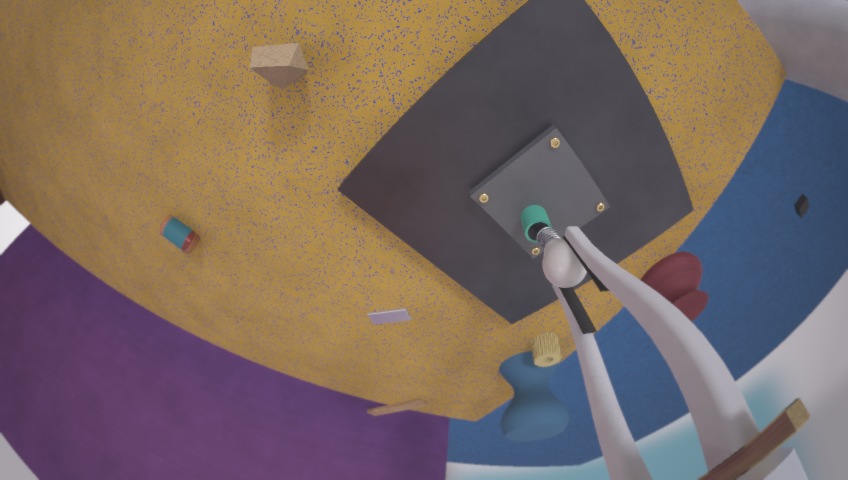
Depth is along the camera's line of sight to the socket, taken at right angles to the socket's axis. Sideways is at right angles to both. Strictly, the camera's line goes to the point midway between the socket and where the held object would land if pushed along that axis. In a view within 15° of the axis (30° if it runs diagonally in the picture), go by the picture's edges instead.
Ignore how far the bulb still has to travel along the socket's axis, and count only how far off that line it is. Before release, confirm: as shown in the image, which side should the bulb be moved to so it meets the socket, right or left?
Left
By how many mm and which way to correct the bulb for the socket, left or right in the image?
3 mm left
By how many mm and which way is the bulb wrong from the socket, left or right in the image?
3 mm right
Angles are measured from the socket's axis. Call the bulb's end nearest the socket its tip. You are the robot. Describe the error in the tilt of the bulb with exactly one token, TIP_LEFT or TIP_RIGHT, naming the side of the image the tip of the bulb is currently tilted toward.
TIP_LEFT
